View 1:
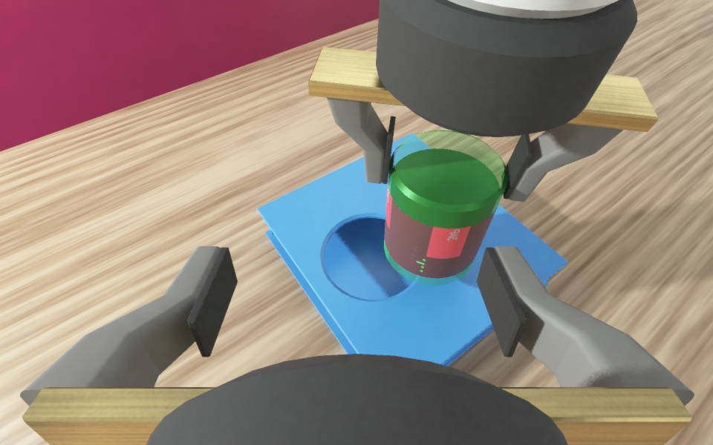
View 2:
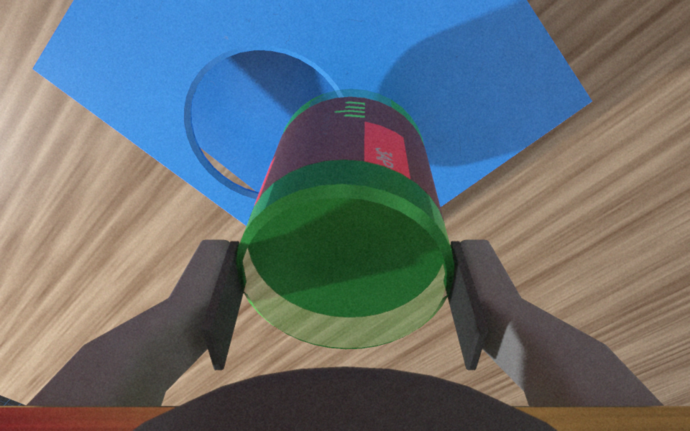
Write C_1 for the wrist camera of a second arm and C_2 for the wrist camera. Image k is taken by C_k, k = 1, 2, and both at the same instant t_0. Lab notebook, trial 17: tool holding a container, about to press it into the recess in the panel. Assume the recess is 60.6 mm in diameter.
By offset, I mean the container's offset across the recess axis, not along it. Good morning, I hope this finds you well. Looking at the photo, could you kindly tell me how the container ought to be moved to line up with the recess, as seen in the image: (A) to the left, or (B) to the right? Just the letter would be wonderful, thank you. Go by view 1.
A
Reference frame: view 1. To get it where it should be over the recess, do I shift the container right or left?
left
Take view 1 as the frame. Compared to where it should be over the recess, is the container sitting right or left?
right
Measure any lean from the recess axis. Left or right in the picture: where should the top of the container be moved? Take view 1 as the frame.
Right
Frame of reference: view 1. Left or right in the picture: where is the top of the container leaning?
Left
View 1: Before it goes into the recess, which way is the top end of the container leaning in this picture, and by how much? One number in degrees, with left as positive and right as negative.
2°
